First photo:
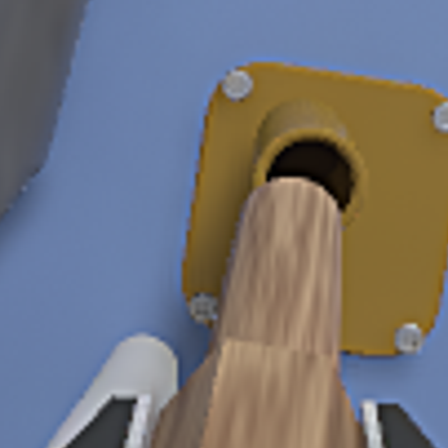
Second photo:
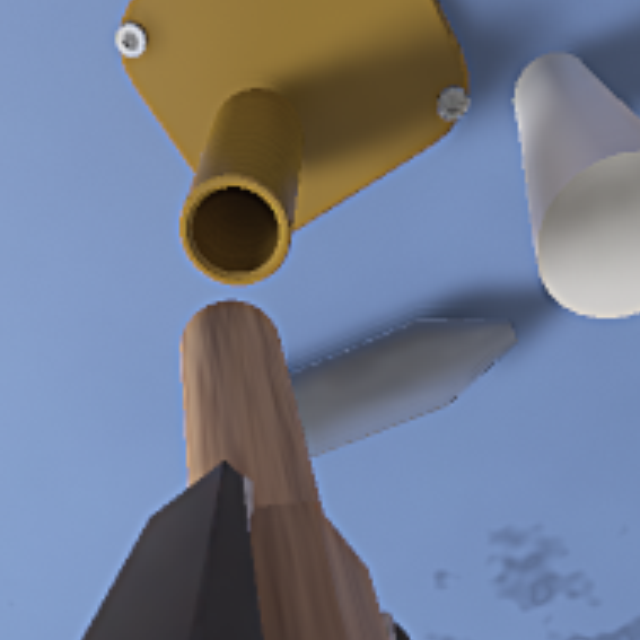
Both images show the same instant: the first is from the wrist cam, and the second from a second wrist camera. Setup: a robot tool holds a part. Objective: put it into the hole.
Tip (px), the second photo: x=230, y=348
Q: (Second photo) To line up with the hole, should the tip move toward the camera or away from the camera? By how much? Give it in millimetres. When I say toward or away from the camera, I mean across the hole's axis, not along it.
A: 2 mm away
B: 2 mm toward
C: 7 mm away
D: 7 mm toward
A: B
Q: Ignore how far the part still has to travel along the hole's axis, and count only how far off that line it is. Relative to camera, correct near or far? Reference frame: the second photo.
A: Near
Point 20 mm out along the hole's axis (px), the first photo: x=314, y=207
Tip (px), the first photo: x=290, y=226
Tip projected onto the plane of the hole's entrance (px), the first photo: x=287, y=184
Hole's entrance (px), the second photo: x=235, y=233
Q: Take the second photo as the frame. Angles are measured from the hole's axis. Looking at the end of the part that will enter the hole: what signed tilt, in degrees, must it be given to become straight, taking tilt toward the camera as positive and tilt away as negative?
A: 6°
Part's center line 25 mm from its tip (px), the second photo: x=244, y=436
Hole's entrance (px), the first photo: x=309, y=184
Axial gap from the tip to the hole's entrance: 34 mm
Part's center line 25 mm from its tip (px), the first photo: x=280, y=303
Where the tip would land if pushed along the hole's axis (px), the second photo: x=250, y=249
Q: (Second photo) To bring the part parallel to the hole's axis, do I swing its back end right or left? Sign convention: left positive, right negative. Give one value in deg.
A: +8
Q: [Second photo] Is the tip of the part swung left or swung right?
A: It's swung left.
